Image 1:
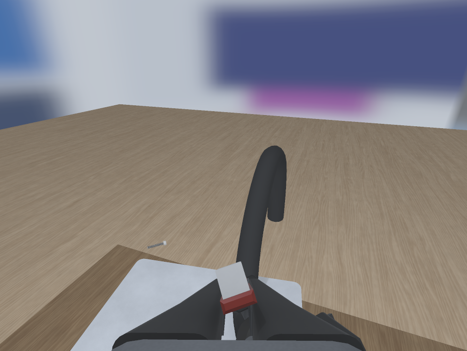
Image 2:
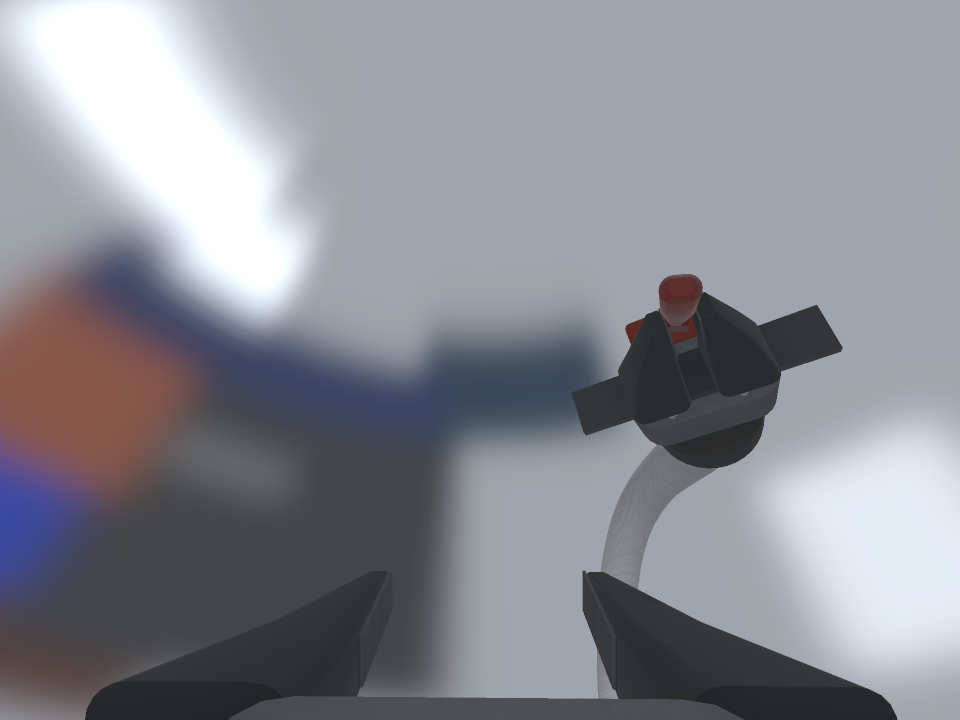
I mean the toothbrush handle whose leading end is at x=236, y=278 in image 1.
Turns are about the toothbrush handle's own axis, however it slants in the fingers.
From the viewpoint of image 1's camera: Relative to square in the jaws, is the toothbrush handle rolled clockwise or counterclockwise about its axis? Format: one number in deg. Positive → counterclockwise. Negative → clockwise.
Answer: +18

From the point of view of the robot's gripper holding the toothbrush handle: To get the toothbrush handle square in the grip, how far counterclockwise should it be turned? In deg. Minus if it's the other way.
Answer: -18

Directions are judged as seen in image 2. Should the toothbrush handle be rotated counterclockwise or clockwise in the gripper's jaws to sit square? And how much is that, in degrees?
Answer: Counterclockwise, 18°

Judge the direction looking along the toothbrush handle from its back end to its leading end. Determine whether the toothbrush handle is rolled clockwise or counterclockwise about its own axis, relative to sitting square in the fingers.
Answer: Counterclockwise
